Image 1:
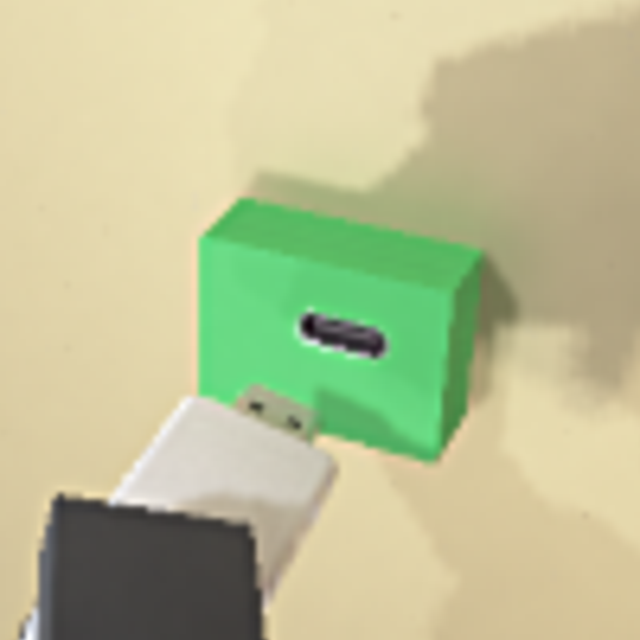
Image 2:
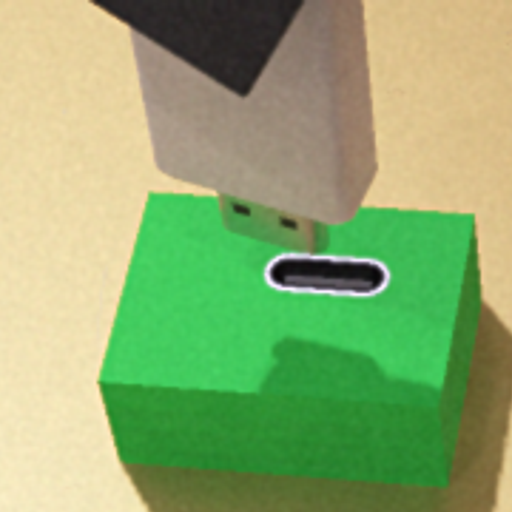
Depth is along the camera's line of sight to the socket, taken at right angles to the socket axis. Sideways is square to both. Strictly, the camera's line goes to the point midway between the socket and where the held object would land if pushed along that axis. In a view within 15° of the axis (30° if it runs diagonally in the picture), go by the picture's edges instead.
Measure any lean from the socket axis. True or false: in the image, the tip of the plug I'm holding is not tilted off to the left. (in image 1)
False
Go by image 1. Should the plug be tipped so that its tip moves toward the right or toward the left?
Its tip should move toward the right.
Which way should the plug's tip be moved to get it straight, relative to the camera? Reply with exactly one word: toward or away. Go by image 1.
away
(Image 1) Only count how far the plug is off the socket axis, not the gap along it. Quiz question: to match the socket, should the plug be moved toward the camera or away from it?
Toward it
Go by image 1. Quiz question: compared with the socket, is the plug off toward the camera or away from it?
Away from it
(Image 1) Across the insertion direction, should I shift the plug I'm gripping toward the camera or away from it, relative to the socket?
I should shift it toward the camera.
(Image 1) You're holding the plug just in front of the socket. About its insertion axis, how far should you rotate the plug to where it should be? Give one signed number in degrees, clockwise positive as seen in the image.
-13°
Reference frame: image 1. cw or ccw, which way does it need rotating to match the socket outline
ccw
